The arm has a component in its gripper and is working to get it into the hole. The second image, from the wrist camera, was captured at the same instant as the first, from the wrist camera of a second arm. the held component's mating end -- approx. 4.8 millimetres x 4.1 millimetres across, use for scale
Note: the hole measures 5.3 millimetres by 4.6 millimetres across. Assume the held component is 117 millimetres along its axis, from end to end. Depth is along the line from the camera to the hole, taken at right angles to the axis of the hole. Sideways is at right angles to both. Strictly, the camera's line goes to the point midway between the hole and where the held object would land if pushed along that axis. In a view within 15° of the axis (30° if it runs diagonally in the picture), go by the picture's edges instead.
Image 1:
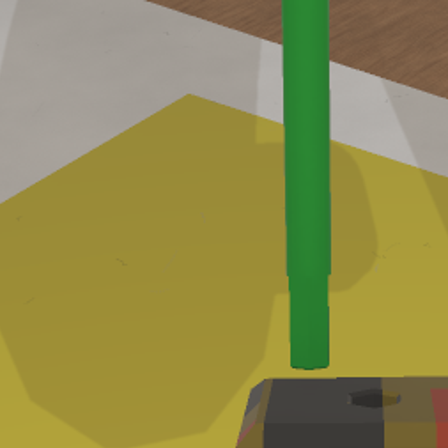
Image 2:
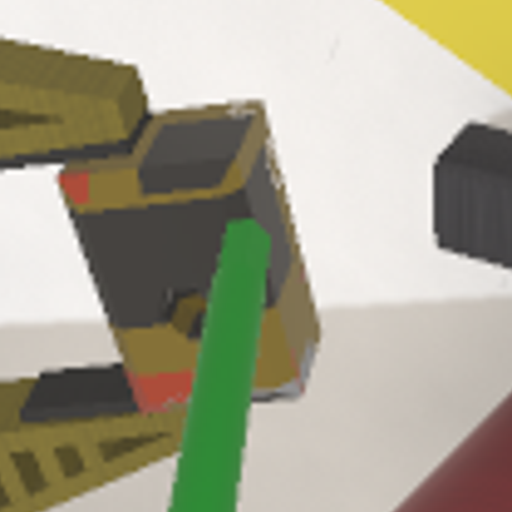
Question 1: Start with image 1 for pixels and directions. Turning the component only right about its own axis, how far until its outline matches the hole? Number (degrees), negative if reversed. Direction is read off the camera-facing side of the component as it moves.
0
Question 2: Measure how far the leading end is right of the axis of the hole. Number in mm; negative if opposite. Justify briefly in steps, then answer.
Leading end at (310, 366), hole at (374, 398)
Gap along the axis ≈ 0.9 mm
Pushed straight in, it lands at (310, 373)
Its miss has a component of 63.5 px left
Scale that way ≈ 9.54 px/mm
Offset = 63.5 / 9.54 = 6.7 mm
Answer: -6.7
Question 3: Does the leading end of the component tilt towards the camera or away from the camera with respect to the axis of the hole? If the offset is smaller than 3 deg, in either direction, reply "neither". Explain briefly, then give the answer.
If it were straight, the component would be seen about 72° from end-on
It's seen about 78° from end-on
Its rear end leans 78 - 72 = 6° away from the camera, so its leading end points towards the camera
Answer: towards
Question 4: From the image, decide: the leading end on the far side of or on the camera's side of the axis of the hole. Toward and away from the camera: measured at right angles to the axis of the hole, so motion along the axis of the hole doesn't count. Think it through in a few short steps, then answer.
Image 1: leading end at (310, 366), hole at (374, 398)
Image 2: leading end at (246, 241), hole at (187, 314)
Let g be the gap along the axis, d the offset away from image 1's camera, and s the offset to the right in image 1
s ≈ -6.7 mm
In image 1 it looks 3.5 mm out along the axis: 0.94 g + 0.33 d + 0.01 s = 3.5
In image 2 it looks 2.3 mm across the axis (right is positive): 0.78 d + 0.63 s = 2.3
Solving: g = 0.9 mm, d = 8.4 mm
Answer: far side
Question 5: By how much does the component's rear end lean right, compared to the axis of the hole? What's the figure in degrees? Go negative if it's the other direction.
0
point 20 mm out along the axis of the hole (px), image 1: (373, 201)
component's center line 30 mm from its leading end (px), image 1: (306, 79)
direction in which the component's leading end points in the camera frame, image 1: [0.03, 0.97, 0.24]
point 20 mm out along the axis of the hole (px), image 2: (141, 421)
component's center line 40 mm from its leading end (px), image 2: (209, 469)
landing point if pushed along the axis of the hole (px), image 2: (248, 237)
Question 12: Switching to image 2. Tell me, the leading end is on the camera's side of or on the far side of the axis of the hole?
camera's side
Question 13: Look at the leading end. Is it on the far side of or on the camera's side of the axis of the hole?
camera's side
